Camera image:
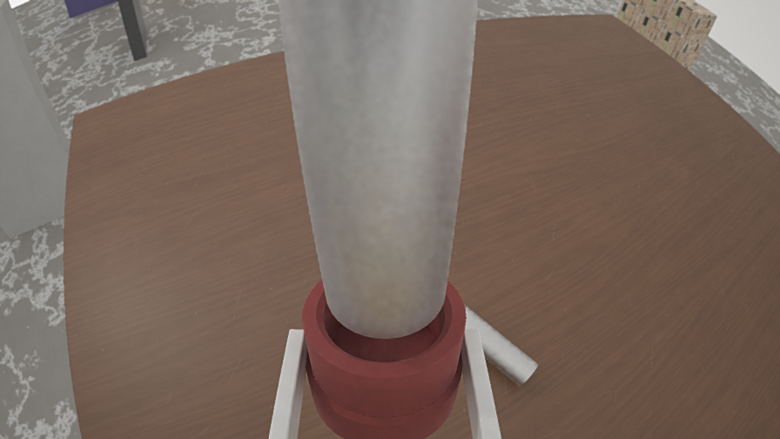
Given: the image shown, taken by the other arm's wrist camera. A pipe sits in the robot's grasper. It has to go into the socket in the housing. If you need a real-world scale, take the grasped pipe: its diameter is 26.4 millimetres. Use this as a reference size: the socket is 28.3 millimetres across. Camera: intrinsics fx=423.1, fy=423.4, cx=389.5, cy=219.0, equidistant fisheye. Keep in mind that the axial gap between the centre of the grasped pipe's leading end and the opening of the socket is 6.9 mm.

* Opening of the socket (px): (384, 309)
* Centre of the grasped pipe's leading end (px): (385, 287)
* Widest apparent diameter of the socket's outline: 123 px
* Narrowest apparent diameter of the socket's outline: 88 px
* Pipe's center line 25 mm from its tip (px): (383, 199)
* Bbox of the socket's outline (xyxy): [322, 269, 445, 357]
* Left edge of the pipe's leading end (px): (325, 287)
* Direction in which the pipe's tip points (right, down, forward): [0.01, 0.74, 0.68]
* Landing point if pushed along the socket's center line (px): (385, 309)

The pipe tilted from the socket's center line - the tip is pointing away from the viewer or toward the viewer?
Away

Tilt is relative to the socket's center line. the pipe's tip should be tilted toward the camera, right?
yes

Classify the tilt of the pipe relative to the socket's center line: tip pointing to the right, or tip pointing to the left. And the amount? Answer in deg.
1.2° right
